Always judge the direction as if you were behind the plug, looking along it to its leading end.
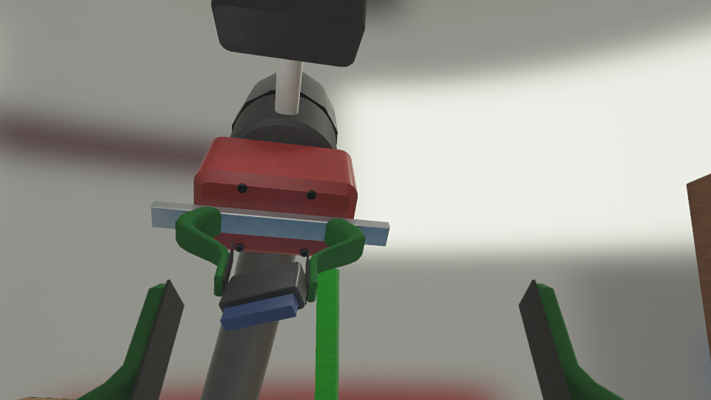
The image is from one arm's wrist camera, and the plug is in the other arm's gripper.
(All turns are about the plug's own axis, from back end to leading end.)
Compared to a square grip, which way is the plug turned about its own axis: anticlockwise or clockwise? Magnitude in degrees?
24 degrees clockwise
